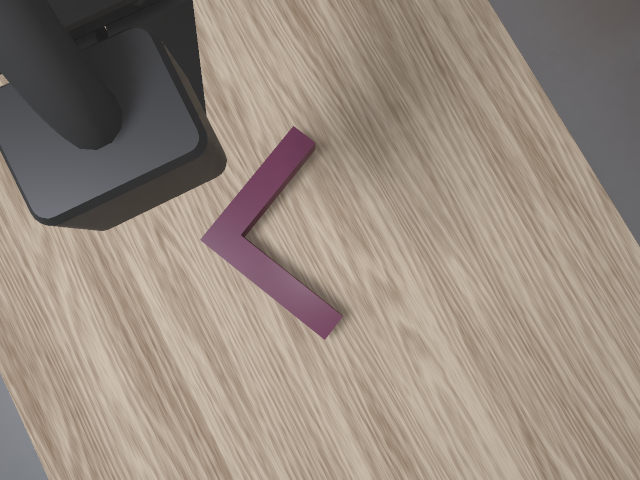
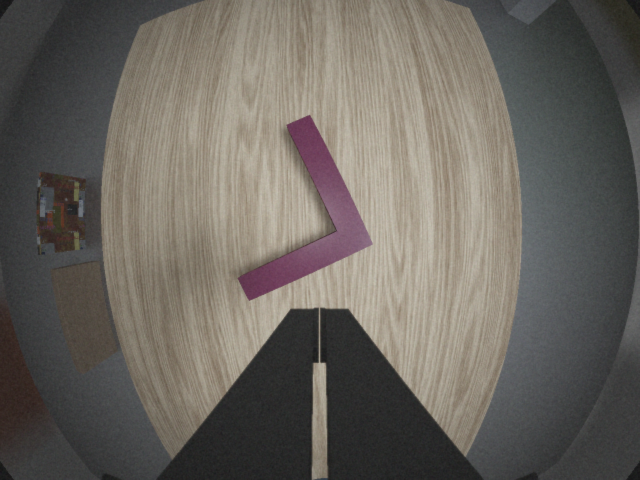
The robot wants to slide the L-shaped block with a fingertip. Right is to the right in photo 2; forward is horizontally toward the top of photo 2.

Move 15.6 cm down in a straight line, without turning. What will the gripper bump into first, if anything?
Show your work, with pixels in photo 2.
Path of the gripper's tip: [319, 316] to [319, 256]
Height above the table: 15.4 cm to -0.2 cm
After 13.5 cm, a finger hits the L-shaped block at [317, 264].
Answer: The L-shaped block
